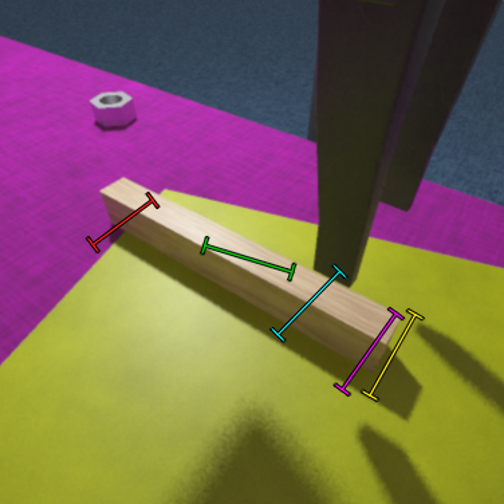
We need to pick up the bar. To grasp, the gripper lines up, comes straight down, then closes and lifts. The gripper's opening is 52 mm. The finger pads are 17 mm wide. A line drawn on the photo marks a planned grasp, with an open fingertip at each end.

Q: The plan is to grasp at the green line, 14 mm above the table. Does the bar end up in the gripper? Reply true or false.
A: false
